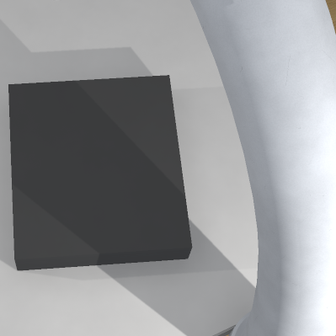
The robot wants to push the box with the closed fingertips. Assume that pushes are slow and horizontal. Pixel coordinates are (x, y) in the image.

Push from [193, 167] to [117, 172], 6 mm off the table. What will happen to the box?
It slides along with almost no turn.
